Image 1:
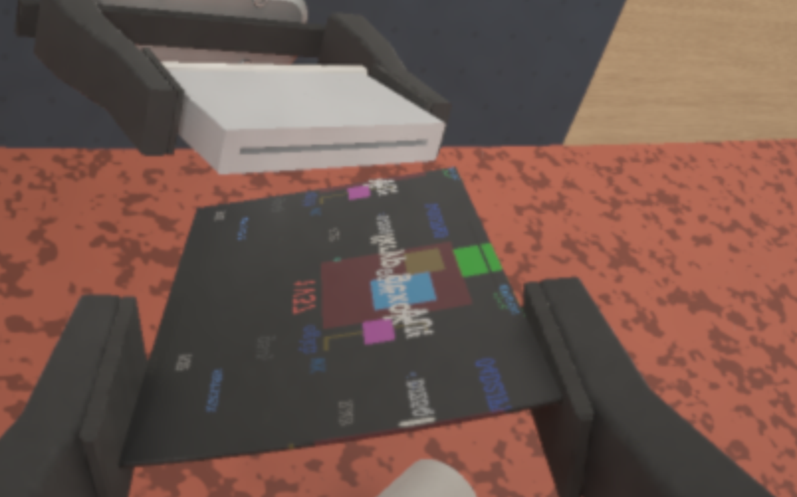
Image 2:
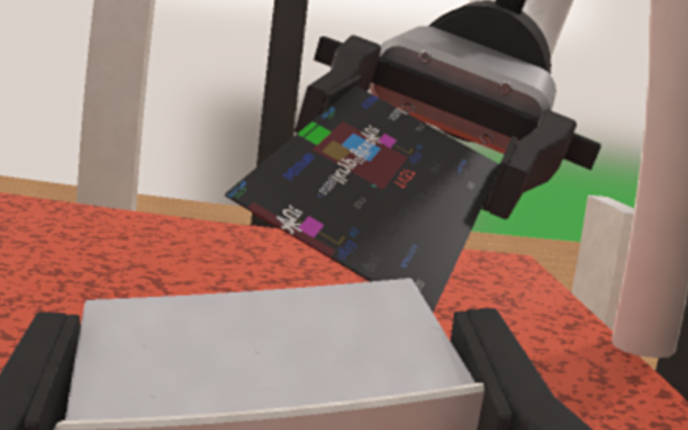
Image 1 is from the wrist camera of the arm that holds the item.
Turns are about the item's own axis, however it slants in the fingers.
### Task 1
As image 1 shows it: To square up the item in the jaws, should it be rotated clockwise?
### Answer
yes
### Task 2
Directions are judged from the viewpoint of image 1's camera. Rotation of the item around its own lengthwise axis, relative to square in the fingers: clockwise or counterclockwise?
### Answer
counterclockwise
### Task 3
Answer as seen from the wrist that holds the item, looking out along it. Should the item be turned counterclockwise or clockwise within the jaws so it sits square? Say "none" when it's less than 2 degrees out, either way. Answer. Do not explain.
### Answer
clockwise
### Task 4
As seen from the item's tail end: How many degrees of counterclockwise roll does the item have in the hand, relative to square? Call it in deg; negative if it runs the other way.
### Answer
8
